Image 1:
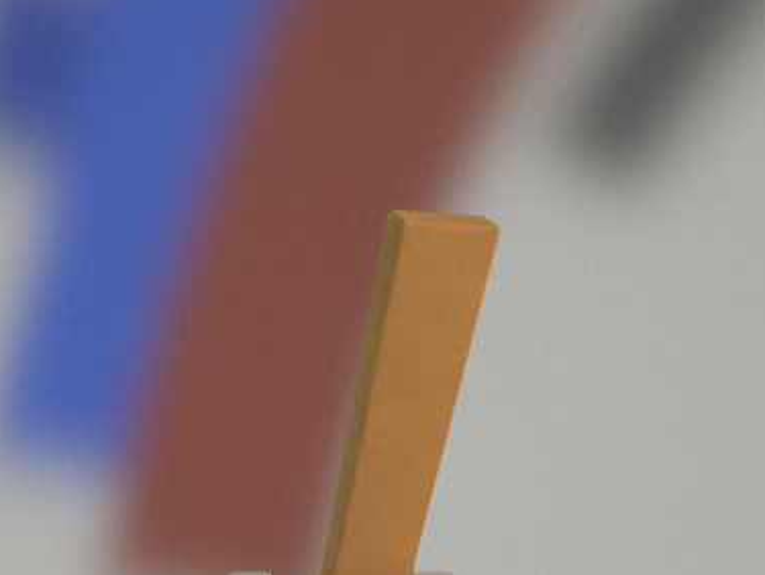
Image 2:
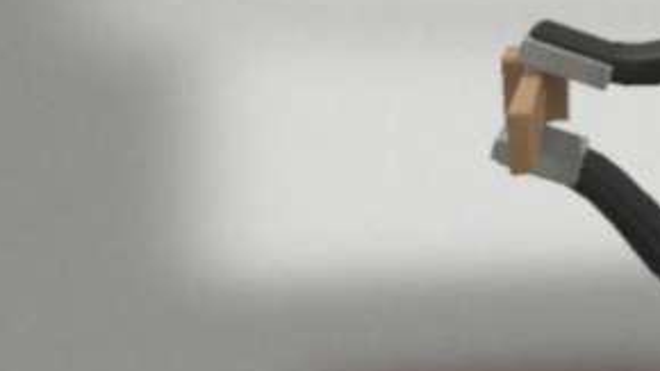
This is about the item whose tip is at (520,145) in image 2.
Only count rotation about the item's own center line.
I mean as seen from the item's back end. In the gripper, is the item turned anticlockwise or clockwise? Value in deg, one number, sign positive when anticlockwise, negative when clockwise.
-19
